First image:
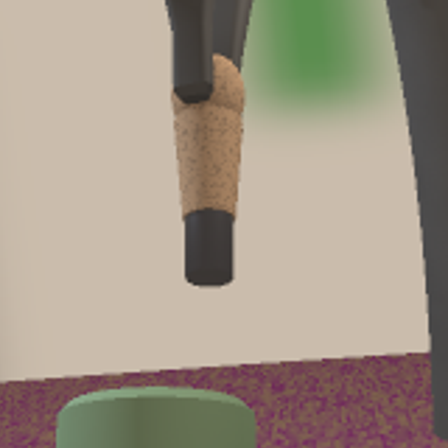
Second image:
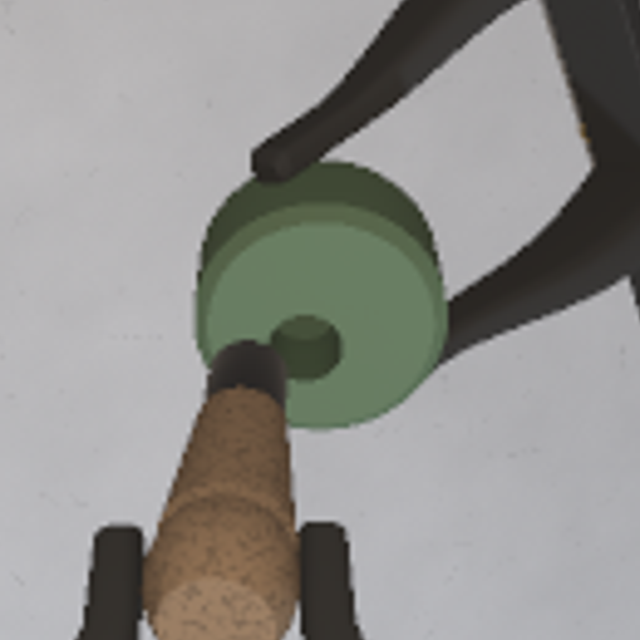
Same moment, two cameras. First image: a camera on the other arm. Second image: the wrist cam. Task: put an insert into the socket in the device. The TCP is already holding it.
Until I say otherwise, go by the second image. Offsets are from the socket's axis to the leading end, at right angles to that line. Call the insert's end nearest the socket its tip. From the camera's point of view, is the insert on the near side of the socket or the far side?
The near side.

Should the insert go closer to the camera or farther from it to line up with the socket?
Farther

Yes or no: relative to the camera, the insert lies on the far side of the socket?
No

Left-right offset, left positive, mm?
8 mm

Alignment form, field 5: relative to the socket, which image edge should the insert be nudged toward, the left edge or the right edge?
Right edge

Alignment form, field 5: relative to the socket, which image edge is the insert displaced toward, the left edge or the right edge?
Left edge

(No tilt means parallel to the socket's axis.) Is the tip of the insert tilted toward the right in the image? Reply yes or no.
yes

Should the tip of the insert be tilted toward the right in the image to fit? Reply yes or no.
no

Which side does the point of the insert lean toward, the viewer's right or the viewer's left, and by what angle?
The viewer's right, 2°
